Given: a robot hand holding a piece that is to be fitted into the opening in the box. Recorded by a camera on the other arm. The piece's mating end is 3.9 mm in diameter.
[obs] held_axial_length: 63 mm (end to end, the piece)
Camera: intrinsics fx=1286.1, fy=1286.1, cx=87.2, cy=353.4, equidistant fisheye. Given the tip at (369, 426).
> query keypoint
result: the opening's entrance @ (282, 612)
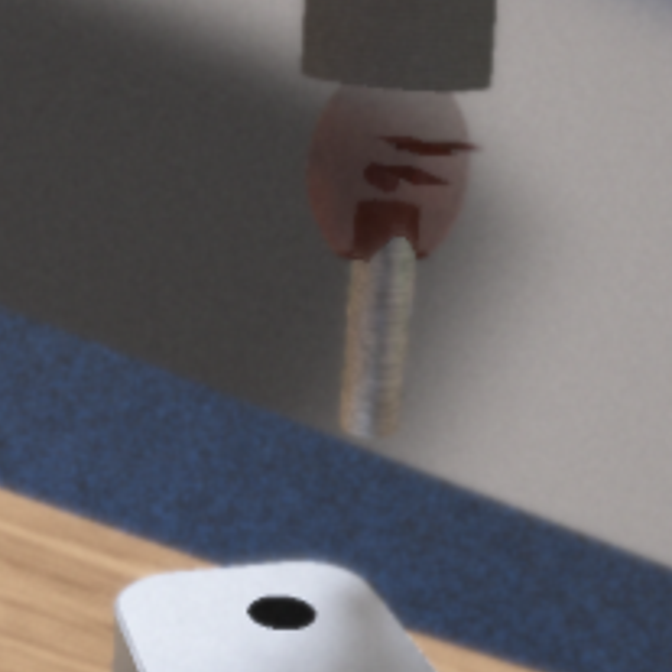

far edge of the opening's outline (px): (284, 595)
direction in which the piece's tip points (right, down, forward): [-0.01, 0.95, 0.32]
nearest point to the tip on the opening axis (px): (294, 473)
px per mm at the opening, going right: 16.8
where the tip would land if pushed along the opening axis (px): (355, 555)

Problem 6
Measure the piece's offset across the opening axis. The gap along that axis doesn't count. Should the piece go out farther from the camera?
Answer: No

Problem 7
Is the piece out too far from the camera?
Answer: Yes
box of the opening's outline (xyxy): [247, 595, 316, 630]
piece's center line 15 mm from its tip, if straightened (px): (389, 189)
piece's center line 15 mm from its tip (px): (389, 189)
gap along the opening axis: 9.1 mm
